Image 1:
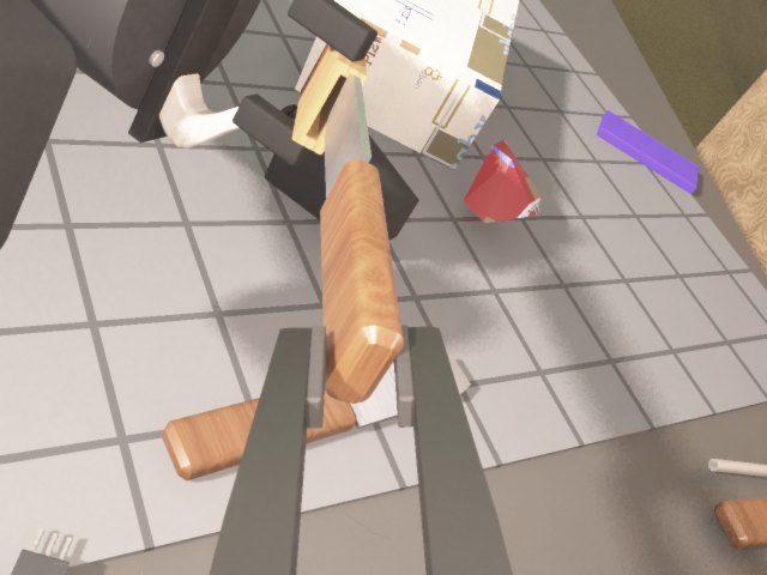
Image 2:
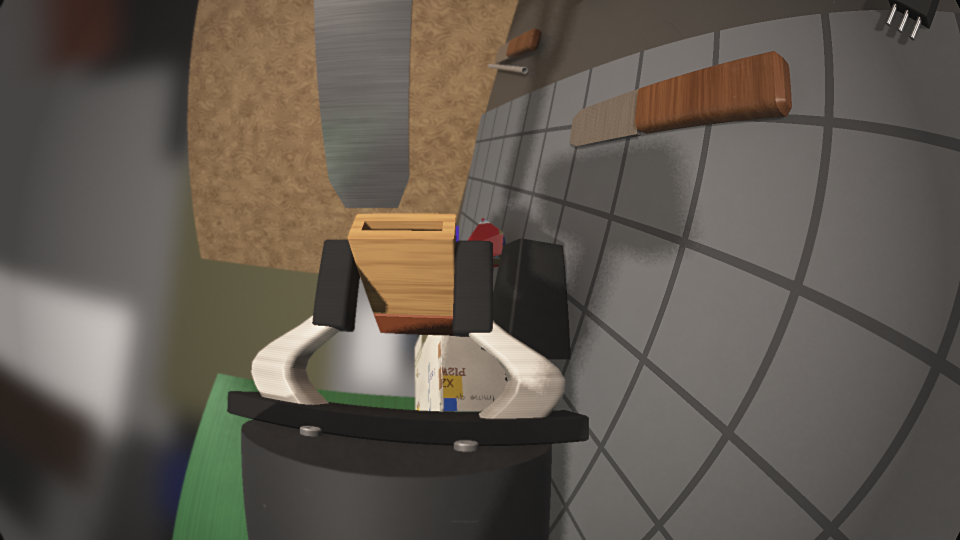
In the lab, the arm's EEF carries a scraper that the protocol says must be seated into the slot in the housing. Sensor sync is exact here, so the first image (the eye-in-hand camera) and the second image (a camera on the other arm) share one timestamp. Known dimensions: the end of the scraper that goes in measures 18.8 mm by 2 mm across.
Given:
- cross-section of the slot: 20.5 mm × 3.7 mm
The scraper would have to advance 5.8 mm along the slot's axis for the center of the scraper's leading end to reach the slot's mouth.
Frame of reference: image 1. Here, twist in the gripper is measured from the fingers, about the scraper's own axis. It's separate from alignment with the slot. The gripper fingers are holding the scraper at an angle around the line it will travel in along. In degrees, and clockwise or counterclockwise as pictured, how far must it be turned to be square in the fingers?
26 degrees, counterclockwise
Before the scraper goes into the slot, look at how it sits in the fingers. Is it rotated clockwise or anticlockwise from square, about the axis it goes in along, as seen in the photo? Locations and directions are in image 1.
It's rotated clockwise from square.
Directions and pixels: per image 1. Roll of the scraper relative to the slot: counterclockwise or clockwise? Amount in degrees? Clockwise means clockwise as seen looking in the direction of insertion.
Counterclockwise, 5 degrees
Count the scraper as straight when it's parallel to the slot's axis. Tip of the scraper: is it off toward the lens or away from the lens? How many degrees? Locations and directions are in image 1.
Toward the lens, 5°
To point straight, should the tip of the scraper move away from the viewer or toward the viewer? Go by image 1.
away
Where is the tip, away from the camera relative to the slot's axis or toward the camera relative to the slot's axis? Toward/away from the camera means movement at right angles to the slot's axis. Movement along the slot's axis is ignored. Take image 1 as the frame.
Toward
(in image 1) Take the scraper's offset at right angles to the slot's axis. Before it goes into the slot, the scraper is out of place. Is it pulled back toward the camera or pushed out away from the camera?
Pulled back
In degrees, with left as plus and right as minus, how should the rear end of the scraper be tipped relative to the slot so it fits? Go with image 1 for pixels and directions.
+3°
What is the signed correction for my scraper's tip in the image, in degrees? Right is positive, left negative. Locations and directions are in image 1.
3°
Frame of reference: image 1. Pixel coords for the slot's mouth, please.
[328, 108]
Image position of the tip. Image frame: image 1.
[340, 94]
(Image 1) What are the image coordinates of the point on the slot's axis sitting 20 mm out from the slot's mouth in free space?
[326, 134]
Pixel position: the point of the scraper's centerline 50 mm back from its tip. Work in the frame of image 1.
[348, 188]
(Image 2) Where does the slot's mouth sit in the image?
[401, 225]
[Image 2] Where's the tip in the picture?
[371, 206]
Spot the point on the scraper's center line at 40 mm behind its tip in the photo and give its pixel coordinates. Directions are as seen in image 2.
[362, 35]
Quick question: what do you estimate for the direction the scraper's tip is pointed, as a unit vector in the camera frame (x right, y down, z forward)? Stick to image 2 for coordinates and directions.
[-0.09, 0.74, 0.67]
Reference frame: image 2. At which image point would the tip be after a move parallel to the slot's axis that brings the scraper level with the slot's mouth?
[375, 225]
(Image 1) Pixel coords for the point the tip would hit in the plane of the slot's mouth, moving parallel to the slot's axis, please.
[341, 88]
